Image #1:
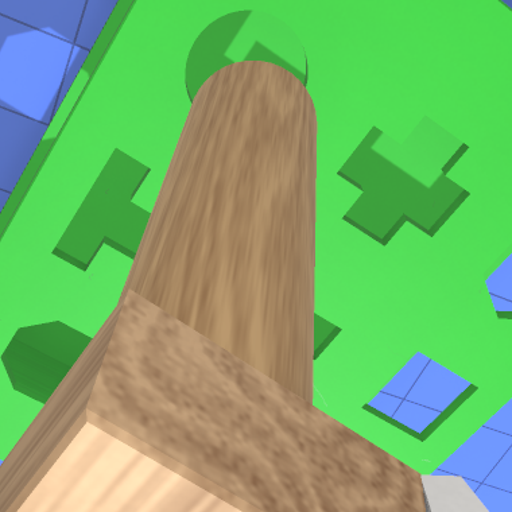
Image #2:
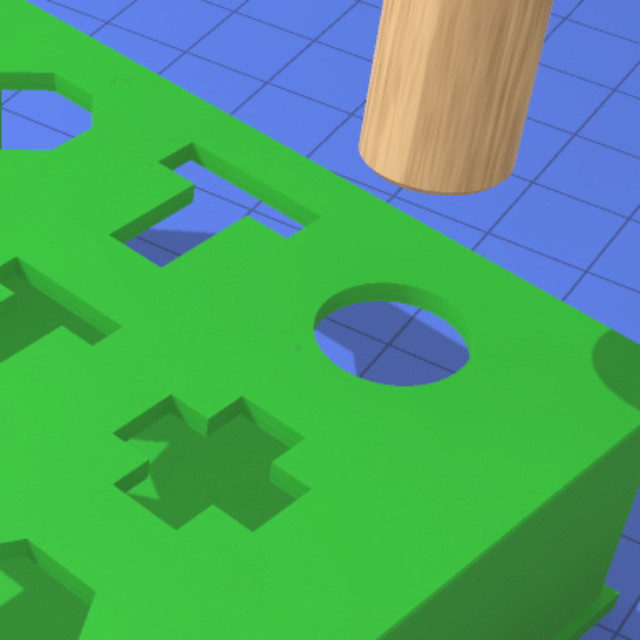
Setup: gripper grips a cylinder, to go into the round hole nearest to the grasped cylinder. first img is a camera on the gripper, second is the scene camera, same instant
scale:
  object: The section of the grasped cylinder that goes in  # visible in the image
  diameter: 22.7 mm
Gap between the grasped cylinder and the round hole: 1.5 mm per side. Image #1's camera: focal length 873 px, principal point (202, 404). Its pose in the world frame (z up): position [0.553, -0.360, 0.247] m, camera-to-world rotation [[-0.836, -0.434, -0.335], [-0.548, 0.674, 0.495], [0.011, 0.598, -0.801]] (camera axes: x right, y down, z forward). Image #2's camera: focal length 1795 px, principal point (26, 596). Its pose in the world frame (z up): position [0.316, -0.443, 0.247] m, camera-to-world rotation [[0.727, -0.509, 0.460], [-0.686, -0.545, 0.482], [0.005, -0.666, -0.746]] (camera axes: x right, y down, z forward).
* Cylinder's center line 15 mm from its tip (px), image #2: (454, 65)
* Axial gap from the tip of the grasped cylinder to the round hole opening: 32.3 mm
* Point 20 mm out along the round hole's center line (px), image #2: (414, 231)
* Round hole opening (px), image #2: (393, 332)
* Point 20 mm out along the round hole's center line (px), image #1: (251, 107)
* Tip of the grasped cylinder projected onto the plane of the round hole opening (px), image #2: (399, 331)
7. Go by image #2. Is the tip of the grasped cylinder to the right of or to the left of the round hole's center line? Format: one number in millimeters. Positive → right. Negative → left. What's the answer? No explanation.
0.9
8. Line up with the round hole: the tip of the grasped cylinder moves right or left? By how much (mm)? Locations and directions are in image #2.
Left, 0.9 mm
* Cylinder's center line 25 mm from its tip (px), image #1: (242, 179)
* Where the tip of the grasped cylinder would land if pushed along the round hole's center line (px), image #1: (243, 71)
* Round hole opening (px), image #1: (246, 76)
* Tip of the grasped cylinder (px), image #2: (434, 161)
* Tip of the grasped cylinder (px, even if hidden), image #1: (252, 124)
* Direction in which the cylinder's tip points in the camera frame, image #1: [0.11, -0.59, 0.80]
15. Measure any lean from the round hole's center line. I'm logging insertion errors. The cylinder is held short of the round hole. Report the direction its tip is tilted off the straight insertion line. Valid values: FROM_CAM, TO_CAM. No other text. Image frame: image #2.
TO_CAM
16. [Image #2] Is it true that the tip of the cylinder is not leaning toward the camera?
No
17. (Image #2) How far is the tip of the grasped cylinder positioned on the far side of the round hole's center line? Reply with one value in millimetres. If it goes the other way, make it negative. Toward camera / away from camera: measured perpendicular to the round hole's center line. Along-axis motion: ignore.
0.6
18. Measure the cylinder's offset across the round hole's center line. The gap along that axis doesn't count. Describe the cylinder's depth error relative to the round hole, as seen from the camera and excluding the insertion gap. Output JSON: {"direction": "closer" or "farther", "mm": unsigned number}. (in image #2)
{"direction": "farther", "mm": 0.6}
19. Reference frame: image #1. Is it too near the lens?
Yes
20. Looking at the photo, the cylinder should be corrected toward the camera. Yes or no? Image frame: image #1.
No
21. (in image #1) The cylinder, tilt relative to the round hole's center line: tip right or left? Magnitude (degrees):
Right, 7°
